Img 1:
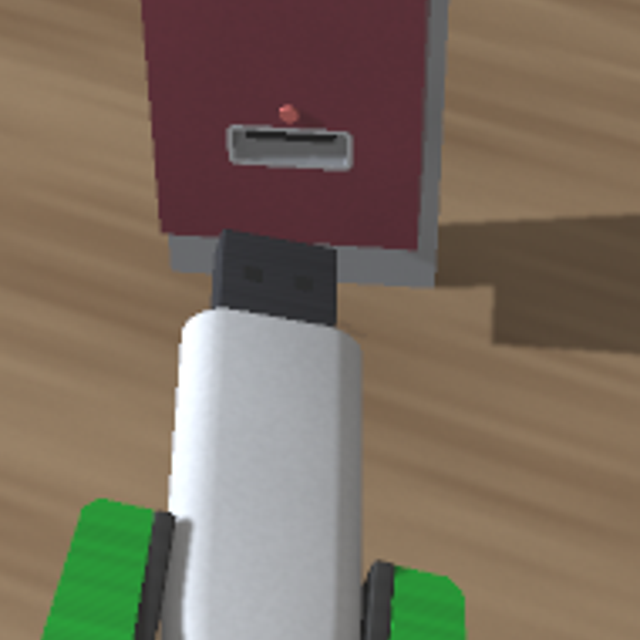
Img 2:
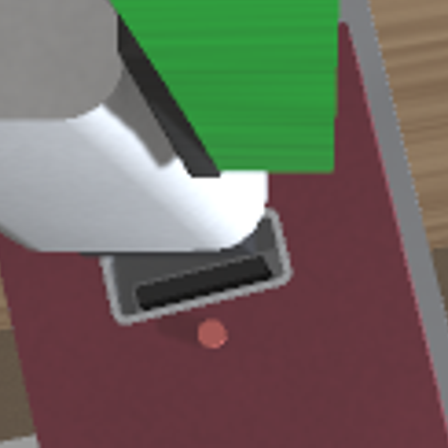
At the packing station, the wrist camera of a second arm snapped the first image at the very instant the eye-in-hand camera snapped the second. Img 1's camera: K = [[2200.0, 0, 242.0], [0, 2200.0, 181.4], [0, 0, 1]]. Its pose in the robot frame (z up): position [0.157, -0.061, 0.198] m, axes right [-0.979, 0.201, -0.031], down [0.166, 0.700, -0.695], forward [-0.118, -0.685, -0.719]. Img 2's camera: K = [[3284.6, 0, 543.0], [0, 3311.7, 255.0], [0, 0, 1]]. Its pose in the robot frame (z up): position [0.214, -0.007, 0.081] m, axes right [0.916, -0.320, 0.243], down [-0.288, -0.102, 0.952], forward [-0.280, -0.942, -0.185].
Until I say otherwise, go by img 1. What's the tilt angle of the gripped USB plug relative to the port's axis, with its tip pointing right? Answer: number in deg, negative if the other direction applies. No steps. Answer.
-4.3

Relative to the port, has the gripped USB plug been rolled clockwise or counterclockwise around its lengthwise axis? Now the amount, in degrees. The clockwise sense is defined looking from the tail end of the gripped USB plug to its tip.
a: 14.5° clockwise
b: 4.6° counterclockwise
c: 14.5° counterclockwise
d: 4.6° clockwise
a

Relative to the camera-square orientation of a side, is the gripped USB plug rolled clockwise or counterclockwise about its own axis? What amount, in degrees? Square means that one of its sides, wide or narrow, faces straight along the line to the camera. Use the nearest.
clockwise, 11.8°

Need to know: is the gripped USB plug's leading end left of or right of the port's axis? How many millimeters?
0.0 mm
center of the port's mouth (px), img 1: (289,147)
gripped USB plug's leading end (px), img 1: (275,251)
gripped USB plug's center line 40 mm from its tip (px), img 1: (262,581)
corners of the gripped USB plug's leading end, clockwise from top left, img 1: (222,226), (337,247), (326,275), (213,255)
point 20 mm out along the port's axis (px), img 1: (269,288)
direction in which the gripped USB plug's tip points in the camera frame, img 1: [0.04, -0.72, 0.70]
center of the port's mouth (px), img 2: (196,266)
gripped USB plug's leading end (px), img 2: (169,224)
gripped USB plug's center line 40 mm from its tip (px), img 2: (25,100)
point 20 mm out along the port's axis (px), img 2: (159,210)
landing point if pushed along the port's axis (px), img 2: (195,265)
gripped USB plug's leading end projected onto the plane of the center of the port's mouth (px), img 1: (289,148)
